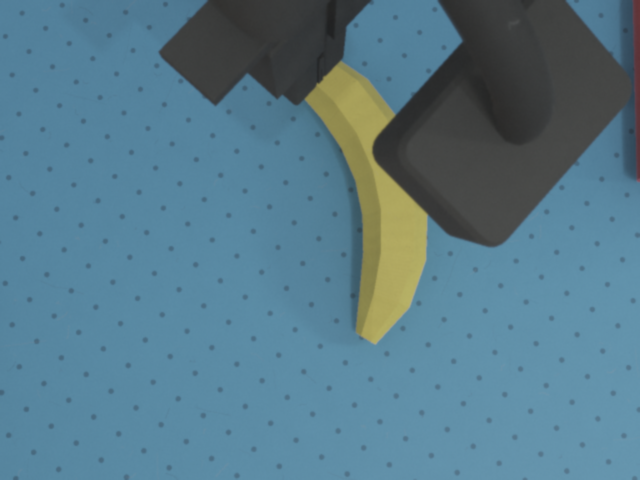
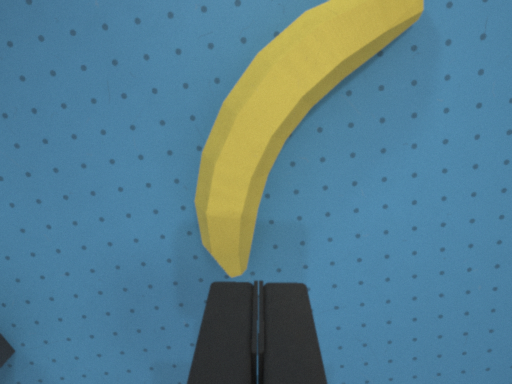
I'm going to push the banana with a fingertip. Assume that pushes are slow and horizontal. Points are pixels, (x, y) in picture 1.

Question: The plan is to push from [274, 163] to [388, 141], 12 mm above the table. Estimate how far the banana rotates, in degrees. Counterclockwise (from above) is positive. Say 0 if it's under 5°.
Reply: -33

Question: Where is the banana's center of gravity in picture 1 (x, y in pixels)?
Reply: [370, 176]
